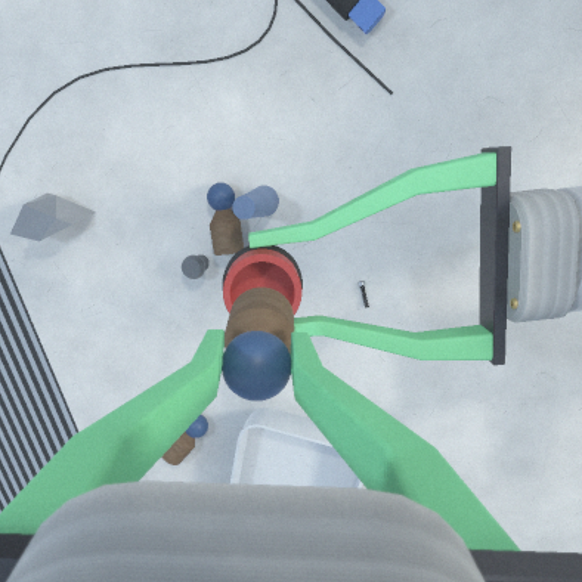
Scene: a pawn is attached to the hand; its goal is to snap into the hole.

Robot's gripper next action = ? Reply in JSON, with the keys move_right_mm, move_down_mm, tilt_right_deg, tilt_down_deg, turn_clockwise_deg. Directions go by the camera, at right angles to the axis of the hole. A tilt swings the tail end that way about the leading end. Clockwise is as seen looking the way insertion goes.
{"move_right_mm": 0.1, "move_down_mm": -2.1, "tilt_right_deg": 2, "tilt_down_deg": -4, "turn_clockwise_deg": 0}

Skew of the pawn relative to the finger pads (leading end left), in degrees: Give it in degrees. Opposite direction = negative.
-1.8
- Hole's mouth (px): [262, 293]
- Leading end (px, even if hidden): [261, 317]
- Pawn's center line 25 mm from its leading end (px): [259, 341]
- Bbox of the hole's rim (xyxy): [229, 261, 294, 324]
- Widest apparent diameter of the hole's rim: 65 px
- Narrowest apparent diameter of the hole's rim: 63 px
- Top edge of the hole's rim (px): [262, 261]
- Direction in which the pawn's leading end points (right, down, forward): [0.05, -0.39, 0.92]
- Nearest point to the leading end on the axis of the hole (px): [262, 312]
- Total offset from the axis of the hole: 2.1 mm
